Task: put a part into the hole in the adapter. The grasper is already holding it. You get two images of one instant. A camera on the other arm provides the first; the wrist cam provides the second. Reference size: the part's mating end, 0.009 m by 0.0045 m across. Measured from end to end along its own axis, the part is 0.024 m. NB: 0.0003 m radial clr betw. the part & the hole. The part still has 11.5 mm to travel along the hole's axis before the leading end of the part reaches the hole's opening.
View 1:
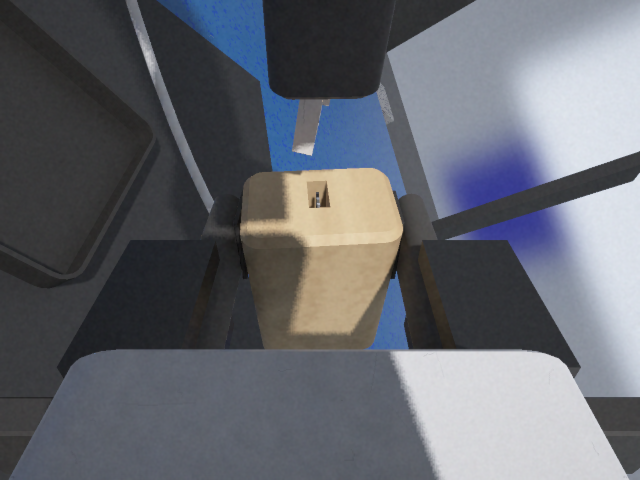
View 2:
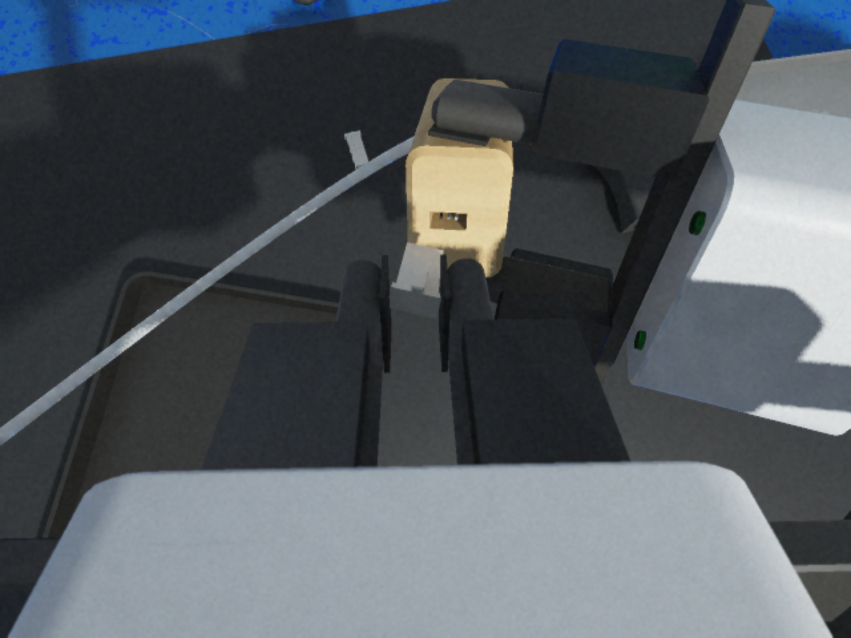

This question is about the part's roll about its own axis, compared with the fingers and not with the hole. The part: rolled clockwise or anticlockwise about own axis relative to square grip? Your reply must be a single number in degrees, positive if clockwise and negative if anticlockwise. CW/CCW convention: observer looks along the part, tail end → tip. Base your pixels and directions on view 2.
12

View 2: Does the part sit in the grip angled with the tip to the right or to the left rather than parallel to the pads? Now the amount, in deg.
right, 6°

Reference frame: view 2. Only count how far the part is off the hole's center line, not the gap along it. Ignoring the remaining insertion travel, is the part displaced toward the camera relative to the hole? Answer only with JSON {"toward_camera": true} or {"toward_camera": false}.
{"toward_camera": false}

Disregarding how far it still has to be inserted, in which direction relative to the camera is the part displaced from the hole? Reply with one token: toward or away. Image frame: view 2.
away

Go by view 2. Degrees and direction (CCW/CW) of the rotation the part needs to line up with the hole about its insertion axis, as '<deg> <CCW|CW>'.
11 CCW

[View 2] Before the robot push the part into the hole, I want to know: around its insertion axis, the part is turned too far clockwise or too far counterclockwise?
Too far clockwise

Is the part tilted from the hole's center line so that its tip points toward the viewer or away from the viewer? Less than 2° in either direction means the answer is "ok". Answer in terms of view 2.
away

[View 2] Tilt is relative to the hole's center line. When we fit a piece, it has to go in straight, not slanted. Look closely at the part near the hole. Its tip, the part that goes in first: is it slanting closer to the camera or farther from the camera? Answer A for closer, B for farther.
B
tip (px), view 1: (304, 142)
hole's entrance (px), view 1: (318, 193)
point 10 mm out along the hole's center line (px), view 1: (318, 161)
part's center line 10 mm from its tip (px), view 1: (311, 103)
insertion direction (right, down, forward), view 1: [-0.01, 0.66, 0.75]
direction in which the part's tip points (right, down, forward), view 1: [-0.17, 0.63, 0.75]
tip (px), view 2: (423, 254)
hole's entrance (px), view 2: (448, 221)
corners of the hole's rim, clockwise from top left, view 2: (429, 211), (467, 213), (466, 230), (429, 228)
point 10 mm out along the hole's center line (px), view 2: (444, 242)
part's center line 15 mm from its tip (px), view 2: (418, 282)
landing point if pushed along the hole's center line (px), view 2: (428, 229)
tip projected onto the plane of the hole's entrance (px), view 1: (305, 180)
